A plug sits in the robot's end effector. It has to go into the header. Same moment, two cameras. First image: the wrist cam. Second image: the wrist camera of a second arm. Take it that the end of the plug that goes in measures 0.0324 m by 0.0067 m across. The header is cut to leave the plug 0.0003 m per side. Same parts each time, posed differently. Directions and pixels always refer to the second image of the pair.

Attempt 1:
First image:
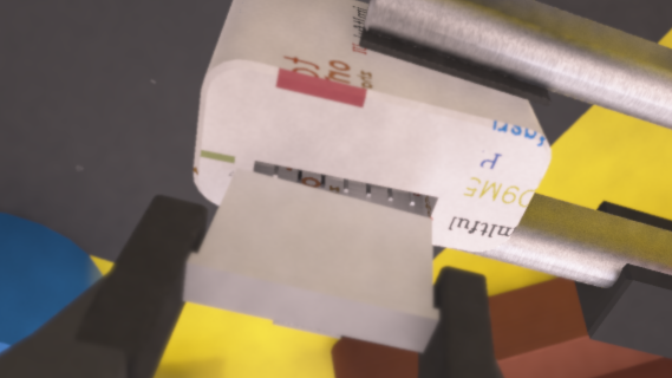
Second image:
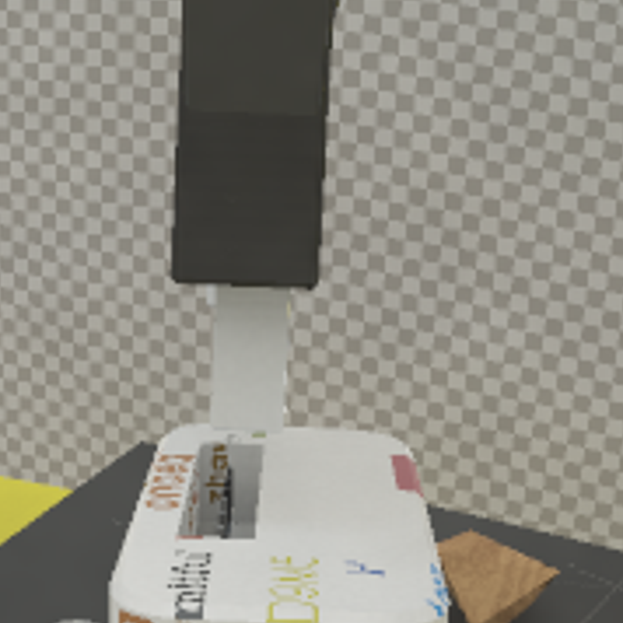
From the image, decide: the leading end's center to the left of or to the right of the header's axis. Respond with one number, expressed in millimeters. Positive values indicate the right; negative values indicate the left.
+2

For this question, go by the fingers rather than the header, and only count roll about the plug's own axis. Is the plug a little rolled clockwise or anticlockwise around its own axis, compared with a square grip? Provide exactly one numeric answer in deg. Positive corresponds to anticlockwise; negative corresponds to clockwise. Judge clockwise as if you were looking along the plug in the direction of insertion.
0

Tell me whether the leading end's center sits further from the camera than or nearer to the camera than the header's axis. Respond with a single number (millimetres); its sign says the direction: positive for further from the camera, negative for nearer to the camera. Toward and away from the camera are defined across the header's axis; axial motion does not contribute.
+3

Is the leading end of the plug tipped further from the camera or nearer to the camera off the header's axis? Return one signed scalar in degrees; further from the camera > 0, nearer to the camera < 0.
-6

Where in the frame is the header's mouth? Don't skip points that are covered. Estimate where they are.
(224,485)

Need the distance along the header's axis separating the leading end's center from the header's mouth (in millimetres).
8 mm

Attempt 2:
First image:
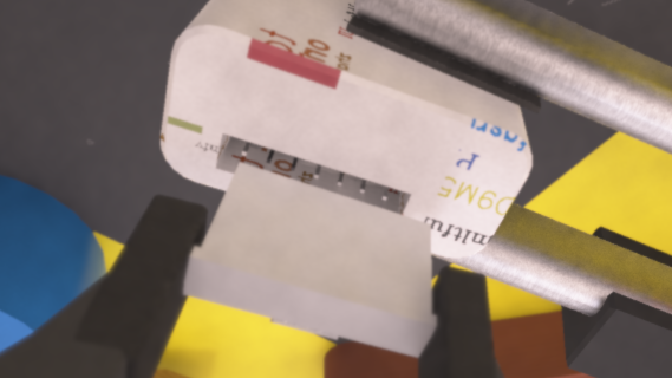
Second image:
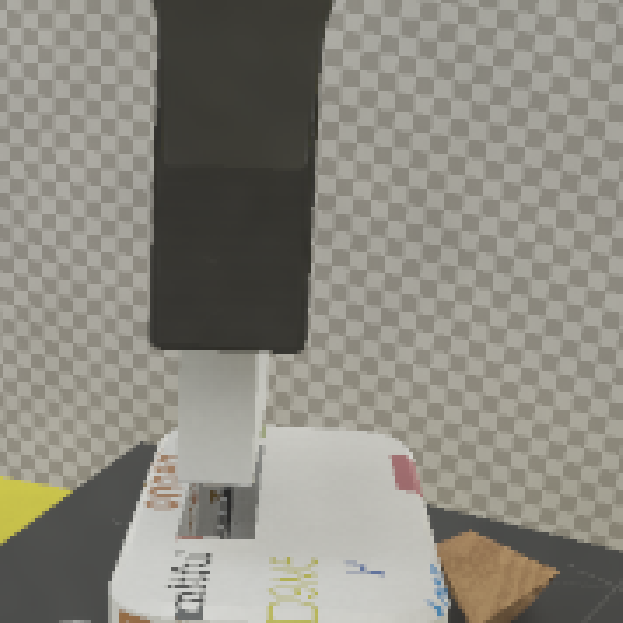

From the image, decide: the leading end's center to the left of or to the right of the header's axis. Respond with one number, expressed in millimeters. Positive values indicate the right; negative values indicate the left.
0

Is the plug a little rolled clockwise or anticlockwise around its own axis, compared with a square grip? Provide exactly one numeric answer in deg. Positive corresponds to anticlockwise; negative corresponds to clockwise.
-4

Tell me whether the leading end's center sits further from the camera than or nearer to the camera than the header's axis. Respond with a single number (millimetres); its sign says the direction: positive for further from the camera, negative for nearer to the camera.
-4

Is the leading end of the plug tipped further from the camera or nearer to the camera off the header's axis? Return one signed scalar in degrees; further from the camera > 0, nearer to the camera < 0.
0

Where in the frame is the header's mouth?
(224,485)

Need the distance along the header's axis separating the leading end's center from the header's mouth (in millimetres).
6 mm

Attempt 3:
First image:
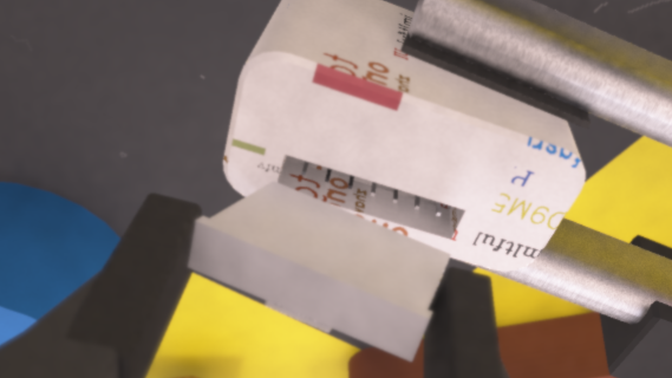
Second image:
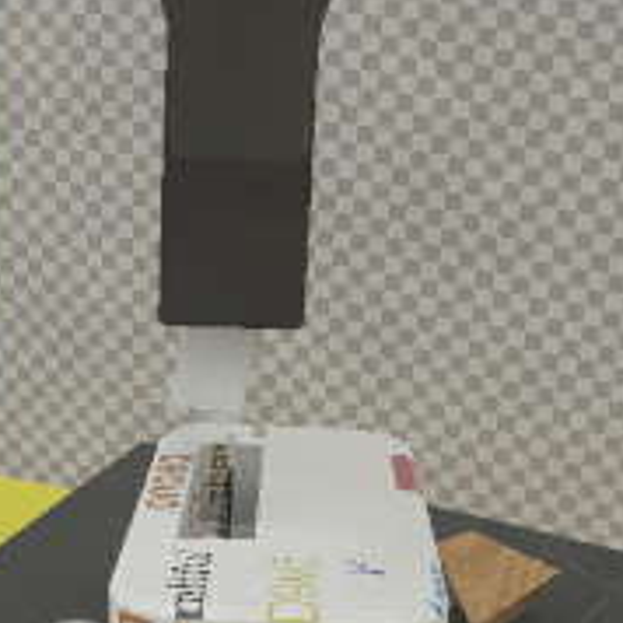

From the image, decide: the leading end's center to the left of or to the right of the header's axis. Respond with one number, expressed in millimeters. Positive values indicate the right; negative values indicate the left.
-3

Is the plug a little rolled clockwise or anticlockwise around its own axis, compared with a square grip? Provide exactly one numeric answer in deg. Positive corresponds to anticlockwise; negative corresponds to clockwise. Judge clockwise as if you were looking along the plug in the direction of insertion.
-2

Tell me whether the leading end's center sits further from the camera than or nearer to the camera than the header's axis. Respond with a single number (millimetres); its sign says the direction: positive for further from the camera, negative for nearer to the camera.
+2

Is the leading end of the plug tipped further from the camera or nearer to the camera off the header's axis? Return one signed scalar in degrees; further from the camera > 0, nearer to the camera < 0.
-17

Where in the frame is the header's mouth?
(224,485)

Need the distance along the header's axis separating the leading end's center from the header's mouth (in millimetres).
7 mm

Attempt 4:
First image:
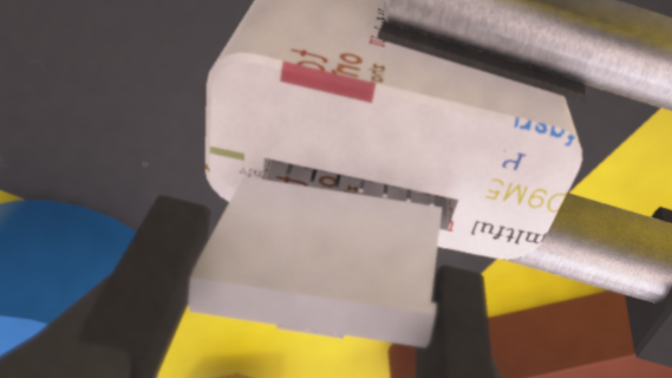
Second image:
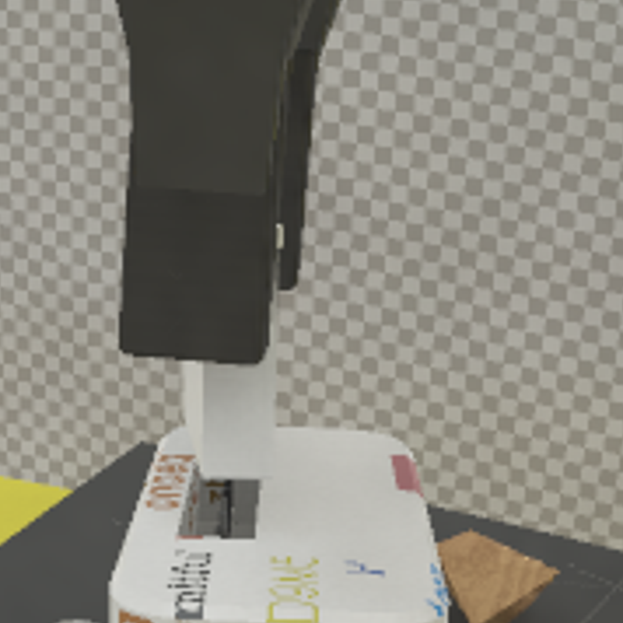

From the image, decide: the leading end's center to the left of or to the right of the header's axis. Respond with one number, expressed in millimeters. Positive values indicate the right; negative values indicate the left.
0

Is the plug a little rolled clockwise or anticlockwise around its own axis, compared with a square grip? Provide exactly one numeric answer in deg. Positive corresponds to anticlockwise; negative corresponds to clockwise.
+11

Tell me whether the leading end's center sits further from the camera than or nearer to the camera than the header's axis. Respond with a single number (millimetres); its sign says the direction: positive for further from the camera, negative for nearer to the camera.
+3

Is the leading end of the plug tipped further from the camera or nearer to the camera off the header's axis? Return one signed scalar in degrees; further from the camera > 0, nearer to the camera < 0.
-4

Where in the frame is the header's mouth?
(224,485)

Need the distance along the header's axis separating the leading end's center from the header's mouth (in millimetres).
4 mm

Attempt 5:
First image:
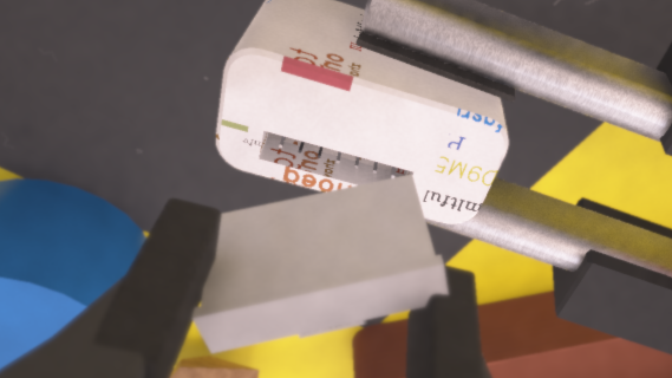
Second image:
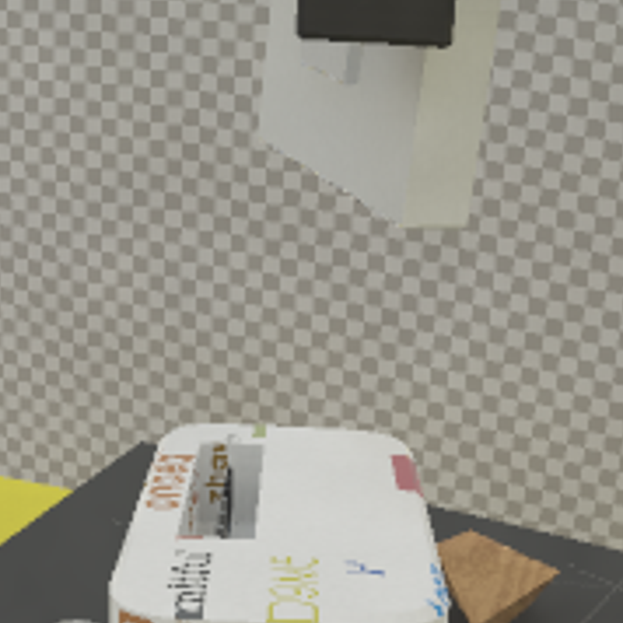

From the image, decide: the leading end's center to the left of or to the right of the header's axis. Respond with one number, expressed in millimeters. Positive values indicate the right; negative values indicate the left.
+11

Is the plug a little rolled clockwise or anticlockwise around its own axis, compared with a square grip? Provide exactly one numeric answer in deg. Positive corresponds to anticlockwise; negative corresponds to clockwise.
+26

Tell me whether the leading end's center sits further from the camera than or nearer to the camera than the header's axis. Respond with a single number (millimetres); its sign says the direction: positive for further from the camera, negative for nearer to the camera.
+2

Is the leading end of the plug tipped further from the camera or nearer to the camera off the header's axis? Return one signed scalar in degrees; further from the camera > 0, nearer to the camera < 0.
+9

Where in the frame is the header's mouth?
(224,485)

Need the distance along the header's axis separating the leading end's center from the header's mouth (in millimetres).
32 mm
